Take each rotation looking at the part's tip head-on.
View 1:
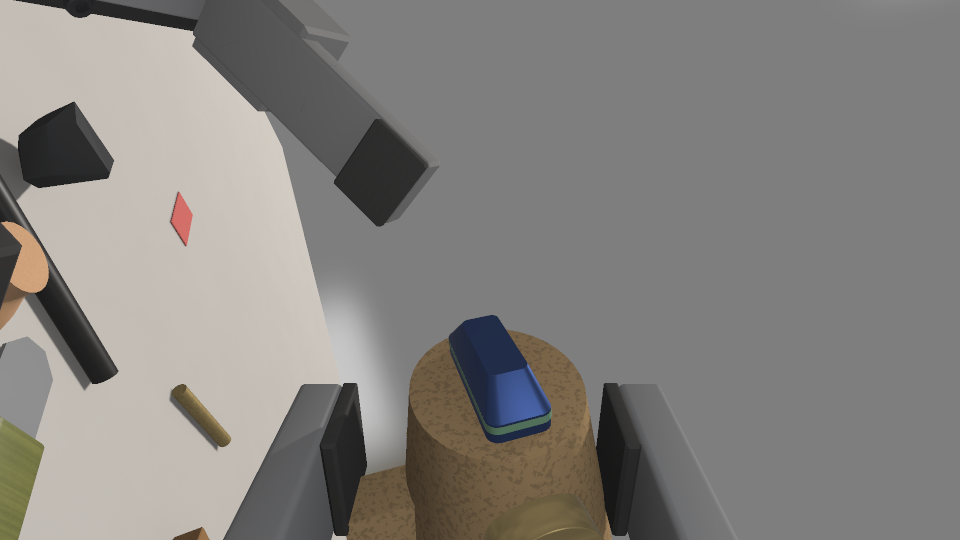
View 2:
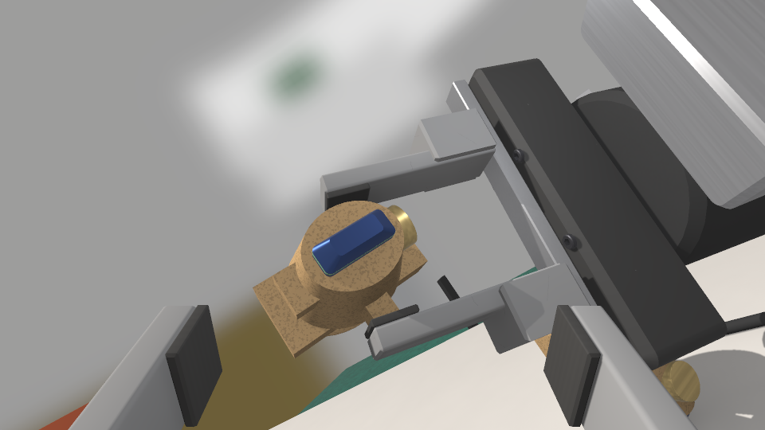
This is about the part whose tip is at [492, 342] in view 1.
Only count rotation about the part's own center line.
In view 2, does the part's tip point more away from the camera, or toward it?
Toward
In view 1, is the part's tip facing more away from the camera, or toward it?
Toward
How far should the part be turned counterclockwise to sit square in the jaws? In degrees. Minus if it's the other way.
-16.5
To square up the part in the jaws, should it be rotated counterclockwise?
No
